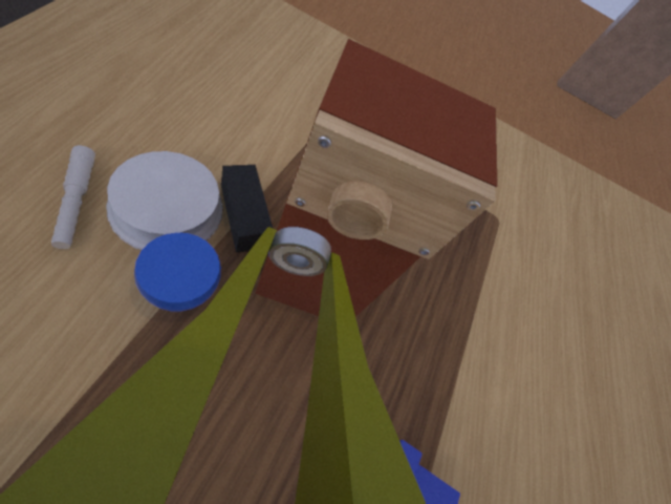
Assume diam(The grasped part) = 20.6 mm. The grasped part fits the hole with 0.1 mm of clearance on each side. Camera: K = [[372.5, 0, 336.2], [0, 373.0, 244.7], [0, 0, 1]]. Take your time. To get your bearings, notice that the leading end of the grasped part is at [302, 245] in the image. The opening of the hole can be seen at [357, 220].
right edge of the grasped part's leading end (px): [330, 252]
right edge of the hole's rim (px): [381, 228]
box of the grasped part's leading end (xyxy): [273, 227, 331, 261]
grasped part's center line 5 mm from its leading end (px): [298, 257]
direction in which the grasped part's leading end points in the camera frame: [0.18, -0.82, 0.55]
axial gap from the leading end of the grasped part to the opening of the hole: 22.6 mm
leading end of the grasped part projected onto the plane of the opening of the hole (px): [318, 198]

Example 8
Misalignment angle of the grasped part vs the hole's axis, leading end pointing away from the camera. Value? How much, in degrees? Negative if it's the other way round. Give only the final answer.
-0.4

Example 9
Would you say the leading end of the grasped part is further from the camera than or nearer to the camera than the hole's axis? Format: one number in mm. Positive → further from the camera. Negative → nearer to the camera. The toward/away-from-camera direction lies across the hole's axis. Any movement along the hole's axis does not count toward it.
-6.6
